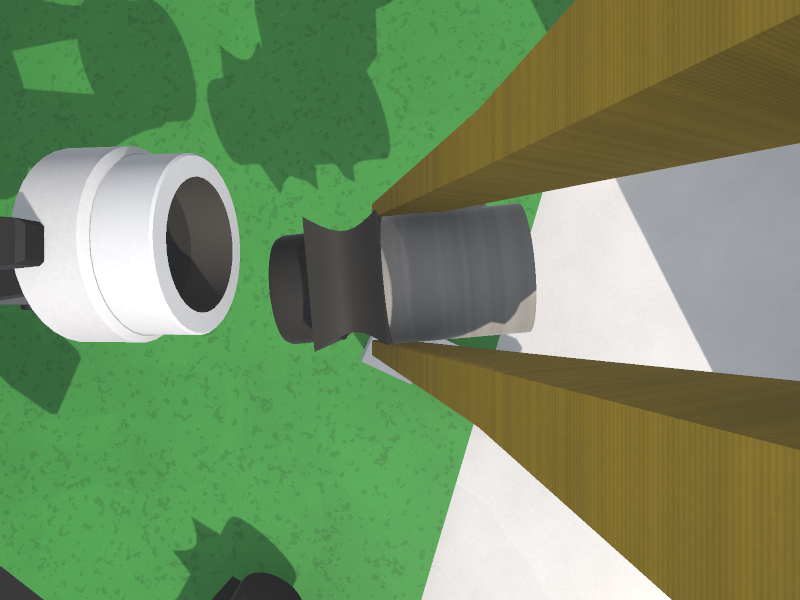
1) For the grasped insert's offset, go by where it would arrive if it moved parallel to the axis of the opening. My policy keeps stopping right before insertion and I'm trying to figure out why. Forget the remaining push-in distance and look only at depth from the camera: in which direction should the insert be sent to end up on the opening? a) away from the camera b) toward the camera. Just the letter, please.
b
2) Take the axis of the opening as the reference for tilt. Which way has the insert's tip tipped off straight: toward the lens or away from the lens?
Toward the lens, by 3°.
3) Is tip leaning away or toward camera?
toward
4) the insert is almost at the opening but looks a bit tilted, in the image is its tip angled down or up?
its tip is angled down.
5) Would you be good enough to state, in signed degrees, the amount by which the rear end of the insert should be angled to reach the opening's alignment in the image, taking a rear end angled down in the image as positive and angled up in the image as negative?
+5°
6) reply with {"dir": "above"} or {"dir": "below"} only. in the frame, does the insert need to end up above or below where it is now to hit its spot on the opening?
{"dir": "above"}
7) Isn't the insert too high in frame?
No
